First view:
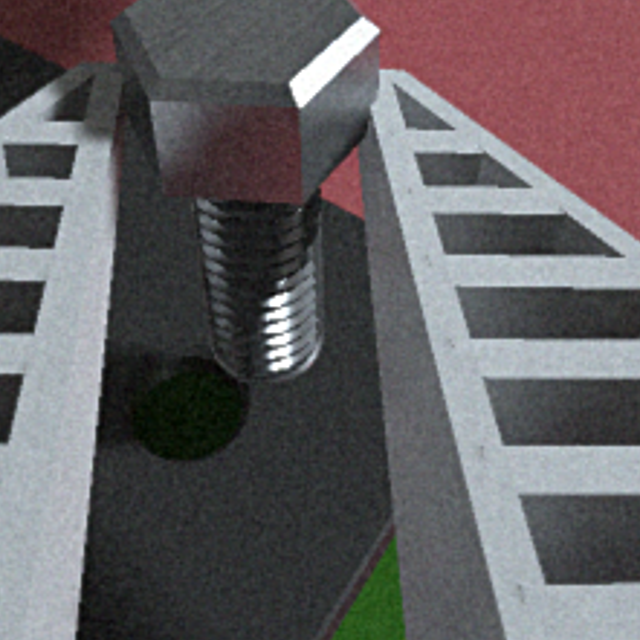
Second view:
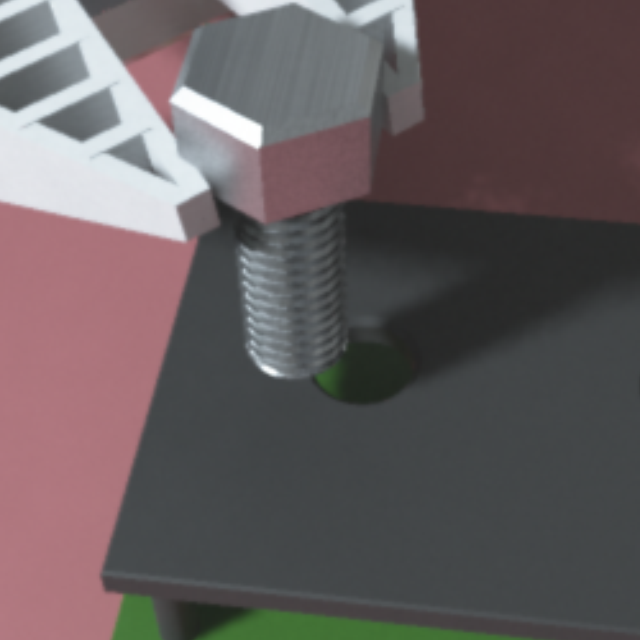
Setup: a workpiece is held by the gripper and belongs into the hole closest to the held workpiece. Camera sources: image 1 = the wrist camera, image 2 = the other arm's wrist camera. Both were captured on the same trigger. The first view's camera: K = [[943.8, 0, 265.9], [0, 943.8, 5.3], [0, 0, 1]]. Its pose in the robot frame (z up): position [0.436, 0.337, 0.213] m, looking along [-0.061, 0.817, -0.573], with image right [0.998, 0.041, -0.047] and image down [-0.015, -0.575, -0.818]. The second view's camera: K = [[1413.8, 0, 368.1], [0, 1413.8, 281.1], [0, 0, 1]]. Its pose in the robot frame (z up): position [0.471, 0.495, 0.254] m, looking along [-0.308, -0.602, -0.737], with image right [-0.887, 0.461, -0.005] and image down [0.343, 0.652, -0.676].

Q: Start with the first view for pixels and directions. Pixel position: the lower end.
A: (266, 336)

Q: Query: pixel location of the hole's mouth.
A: (184, 401)

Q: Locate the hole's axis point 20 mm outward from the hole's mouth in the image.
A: (164, 281)

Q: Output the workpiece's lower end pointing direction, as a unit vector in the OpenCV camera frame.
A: [0.05, 0.82, 0.57]

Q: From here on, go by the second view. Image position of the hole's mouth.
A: (363, 359)

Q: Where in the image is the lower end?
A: (296, 342)

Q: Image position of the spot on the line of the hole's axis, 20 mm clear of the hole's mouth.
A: (362, 246)

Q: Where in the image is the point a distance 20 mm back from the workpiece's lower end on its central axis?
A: (288, 219)

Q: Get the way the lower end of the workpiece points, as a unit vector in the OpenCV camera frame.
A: [0.01, 0.68, 0.74]

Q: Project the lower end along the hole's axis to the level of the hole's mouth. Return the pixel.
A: (300, 393)

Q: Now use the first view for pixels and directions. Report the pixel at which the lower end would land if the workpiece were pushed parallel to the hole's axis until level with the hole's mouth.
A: (270, 391)

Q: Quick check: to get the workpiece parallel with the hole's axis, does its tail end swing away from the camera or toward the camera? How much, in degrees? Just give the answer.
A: 0 degrees

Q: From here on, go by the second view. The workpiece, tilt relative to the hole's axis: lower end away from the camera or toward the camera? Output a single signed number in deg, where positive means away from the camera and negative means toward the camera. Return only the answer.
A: 0

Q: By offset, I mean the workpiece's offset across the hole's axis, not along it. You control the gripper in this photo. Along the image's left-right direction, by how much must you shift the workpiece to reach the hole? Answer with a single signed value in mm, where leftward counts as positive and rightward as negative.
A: -7.9 mm

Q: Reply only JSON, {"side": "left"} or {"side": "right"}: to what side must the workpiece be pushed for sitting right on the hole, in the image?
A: {"side": "right"}
